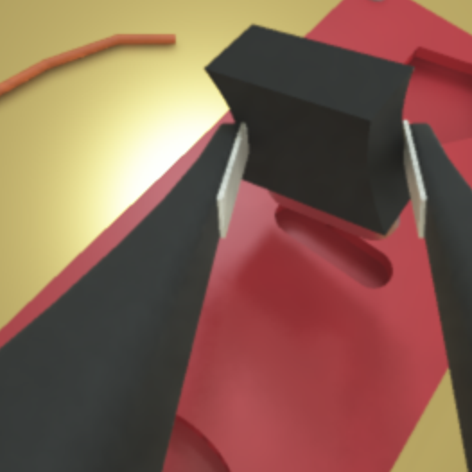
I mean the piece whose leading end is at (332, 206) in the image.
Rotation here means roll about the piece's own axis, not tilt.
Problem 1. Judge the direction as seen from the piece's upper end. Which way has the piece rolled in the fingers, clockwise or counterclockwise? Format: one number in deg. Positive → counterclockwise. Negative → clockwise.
-32

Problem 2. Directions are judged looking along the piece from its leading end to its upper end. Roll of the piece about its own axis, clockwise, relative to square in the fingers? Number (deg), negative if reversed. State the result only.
-32
